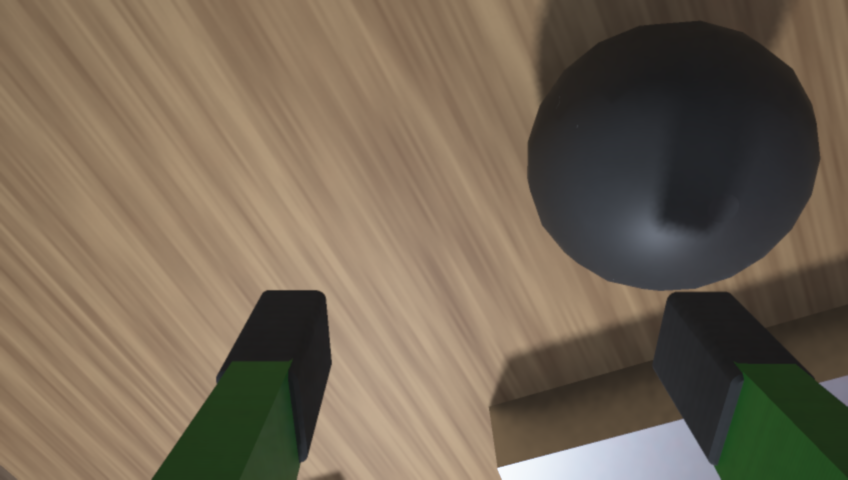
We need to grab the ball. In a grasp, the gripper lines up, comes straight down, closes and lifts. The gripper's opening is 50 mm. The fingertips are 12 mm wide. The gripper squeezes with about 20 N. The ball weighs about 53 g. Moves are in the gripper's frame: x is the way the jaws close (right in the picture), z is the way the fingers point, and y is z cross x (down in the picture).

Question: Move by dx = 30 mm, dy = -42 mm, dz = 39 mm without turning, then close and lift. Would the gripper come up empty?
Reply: Yes
